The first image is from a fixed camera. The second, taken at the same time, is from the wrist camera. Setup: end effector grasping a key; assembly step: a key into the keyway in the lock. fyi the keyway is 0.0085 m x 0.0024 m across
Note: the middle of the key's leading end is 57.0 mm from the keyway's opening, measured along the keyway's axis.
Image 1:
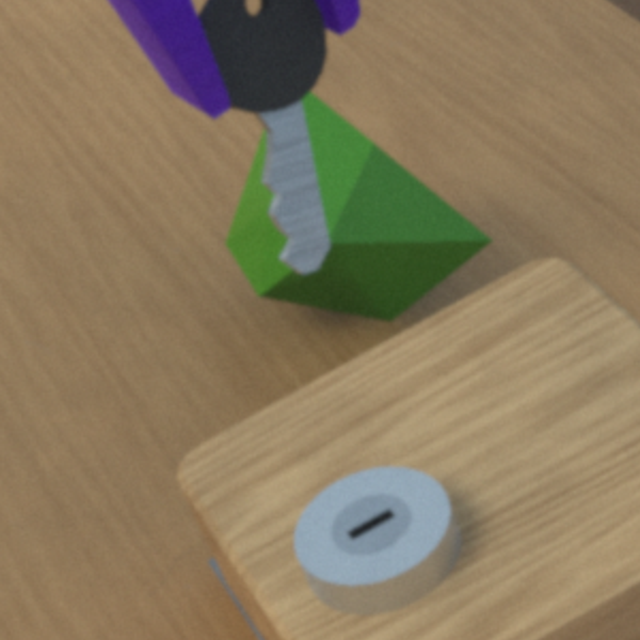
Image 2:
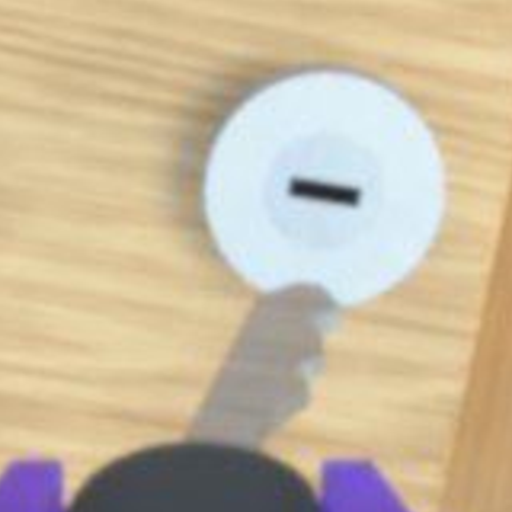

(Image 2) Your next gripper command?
Swing the key's back end 17 degrees to the right and 17 degrees toward the top of the picture, pivoting on its tip. Turn it 10 degrees clockwise, as seen from its back end. Move the key 4 mm to the right and 5 mm toward the bottom of the picture. Then guide it straight in.
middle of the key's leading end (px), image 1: [307, 271]
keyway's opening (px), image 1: [371, 524]
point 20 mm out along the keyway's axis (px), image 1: [338, 442]
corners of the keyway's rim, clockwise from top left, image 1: [346, 532], [389, 508], [395, 516], [352, 540]
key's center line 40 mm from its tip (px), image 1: [255, 11]
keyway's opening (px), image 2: [324, 192]
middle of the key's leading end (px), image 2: [310, 293]
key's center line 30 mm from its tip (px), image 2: [211, 495]
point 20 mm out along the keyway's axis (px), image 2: [332, 237]
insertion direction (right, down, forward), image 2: [0.00, -0.33, 0.95]
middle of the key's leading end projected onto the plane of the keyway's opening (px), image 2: [291, 151]
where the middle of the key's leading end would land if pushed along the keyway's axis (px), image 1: [404, 524]
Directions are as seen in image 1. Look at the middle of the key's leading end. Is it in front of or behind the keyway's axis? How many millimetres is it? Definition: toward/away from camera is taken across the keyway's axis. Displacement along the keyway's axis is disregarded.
in front, 3 mm
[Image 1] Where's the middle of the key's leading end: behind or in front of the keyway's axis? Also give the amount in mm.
in front, 3 mm
